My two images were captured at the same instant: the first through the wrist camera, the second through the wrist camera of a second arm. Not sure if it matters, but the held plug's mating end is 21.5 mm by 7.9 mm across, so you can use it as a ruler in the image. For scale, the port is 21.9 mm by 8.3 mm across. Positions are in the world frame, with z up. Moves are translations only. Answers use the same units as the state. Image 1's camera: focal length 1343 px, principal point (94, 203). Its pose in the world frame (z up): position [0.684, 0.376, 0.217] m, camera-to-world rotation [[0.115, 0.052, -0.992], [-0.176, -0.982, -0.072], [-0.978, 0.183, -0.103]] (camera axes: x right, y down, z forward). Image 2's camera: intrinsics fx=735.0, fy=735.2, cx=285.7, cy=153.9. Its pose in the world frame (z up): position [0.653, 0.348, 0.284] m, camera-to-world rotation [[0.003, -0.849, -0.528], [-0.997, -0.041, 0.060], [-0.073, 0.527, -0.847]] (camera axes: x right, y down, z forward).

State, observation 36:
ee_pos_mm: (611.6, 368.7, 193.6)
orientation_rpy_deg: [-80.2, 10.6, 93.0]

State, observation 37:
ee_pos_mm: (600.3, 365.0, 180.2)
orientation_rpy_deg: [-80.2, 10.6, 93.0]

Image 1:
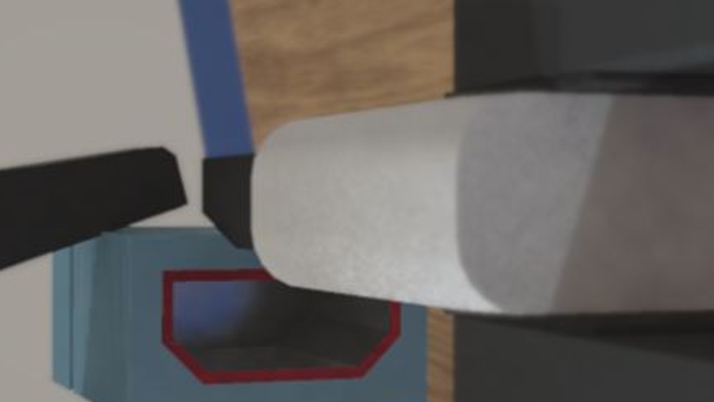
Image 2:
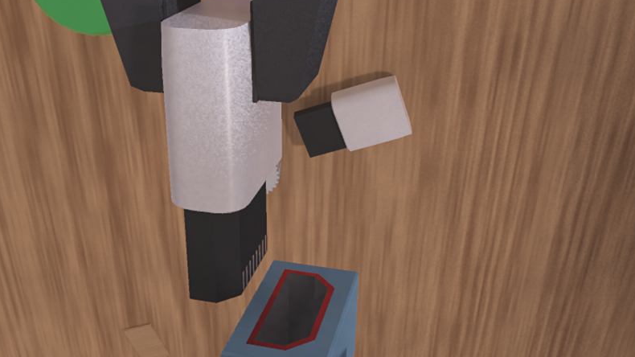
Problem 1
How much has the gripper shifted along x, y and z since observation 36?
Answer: (-11.3, -3.7, -13.4)
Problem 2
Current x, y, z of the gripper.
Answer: (600.3, 365.0, 180.2)
